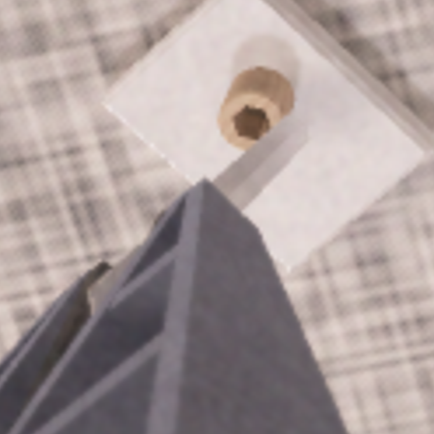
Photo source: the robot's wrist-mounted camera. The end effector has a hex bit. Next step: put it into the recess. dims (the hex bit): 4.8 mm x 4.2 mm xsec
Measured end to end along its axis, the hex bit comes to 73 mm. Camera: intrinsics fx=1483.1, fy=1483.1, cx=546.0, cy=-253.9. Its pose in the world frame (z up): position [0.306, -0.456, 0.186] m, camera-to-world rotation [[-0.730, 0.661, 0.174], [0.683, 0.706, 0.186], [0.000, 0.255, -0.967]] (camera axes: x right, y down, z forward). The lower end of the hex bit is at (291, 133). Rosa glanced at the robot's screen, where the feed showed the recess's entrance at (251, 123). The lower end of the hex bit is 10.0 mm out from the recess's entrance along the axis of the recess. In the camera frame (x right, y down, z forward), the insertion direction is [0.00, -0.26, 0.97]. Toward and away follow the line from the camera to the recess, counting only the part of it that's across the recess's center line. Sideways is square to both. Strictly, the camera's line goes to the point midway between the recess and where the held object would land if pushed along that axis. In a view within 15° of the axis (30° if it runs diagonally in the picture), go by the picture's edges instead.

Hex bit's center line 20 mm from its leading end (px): (259, 164)
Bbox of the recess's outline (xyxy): [232, 105, 270, 140]
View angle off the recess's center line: 30.8°
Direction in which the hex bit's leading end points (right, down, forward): [0.01, 0.09, 1.00]
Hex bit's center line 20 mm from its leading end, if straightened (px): (261, 226)
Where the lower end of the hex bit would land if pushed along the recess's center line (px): (304, 94)
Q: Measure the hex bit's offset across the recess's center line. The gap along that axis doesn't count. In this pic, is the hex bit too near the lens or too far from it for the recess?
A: Too near
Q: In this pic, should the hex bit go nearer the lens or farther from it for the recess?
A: Farther
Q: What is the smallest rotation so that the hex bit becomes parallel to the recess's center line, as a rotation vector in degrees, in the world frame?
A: [-15, 13, 0]
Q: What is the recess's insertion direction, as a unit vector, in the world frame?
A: [0.00, 0.00, -1.00]
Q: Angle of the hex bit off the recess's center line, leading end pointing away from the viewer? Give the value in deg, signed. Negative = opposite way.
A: 18.7
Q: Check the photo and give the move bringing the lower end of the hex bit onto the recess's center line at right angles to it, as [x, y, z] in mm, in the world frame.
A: [7.9, -1.8, 0.0]
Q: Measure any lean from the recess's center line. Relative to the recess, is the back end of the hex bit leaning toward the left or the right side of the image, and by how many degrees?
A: Toward the left side, 7.1 degrees
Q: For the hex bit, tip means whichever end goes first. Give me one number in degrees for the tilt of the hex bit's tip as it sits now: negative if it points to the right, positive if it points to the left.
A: -7.1°
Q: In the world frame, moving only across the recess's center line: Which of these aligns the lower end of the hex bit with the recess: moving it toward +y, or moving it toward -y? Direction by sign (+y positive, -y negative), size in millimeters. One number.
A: -1.8
